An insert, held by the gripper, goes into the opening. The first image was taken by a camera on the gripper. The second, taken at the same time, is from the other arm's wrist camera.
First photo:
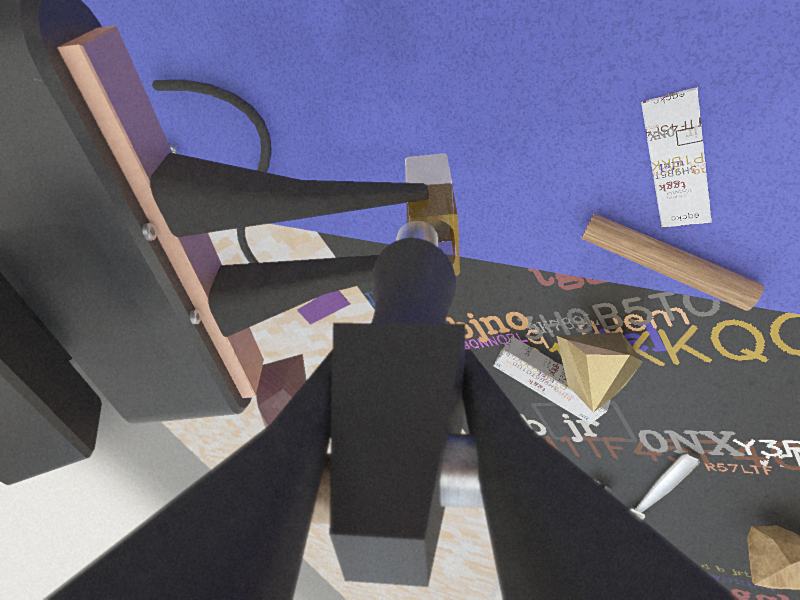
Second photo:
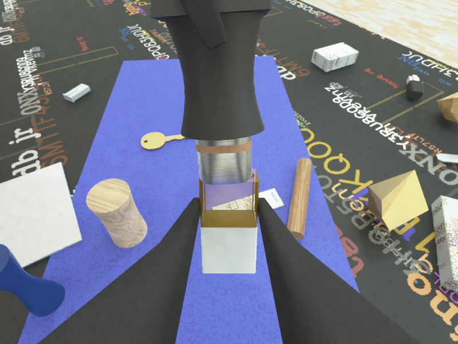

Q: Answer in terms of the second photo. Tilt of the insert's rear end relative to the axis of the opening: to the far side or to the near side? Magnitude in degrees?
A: 5° to the near side
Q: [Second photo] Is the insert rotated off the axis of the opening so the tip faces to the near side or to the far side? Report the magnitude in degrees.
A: 5° to the far side
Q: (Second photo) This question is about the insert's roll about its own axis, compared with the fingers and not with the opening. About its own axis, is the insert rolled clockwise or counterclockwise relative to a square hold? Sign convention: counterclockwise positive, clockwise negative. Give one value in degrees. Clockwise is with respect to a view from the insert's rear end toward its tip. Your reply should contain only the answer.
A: 5
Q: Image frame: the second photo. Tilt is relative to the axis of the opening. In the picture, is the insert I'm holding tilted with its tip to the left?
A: No
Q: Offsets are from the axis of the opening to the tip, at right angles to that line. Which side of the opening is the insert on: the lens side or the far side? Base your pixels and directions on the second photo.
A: the lens side
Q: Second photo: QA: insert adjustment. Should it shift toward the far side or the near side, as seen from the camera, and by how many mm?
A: Far side, 4.9 mm
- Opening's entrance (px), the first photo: (434,248)
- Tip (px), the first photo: (418,248)
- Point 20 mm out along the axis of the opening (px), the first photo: (438,290)
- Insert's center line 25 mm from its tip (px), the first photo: (412,298)
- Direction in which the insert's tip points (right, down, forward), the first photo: [0.09, -0.62, 0.78]
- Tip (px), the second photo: (225,177)
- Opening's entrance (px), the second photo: (228,174)
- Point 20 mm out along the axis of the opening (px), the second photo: (228,124)
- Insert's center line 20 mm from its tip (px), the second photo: (222,125)
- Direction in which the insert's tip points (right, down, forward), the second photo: [0.06, 0.90, 0.43]
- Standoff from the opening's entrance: 0.0010 m
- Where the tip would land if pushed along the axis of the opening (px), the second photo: (225,179)
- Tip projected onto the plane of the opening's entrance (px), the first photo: (418,246)
